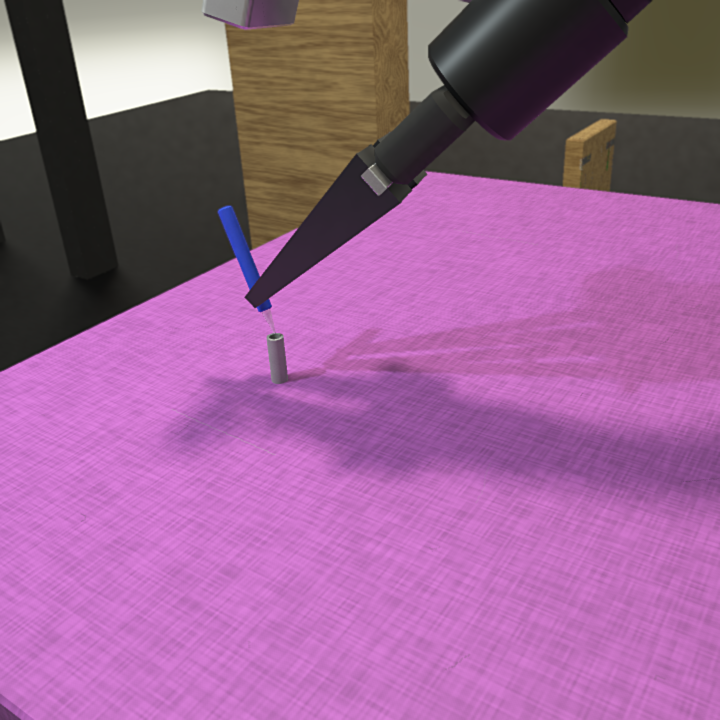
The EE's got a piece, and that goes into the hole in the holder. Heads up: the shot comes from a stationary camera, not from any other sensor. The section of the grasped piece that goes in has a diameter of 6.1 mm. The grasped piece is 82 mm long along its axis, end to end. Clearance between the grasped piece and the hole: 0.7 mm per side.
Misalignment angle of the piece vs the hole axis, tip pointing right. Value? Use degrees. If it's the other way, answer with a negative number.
15
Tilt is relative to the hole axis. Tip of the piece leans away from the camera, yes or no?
No
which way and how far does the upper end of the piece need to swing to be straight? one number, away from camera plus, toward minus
-24°
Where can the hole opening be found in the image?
[274, 336]
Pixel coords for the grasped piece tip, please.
[275, 333]
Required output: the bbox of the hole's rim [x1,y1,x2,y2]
[269, 334, 280, 339]
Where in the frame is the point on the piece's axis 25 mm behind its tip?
[260, 296]
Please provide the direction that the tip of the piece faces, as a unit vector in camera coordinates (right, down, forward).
[0.37, 0.93, 0.10]
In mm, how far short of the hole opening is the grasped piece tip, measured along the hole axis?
3 mm
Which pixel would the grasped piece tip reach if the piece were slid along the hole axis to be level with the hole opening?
[275, 337]
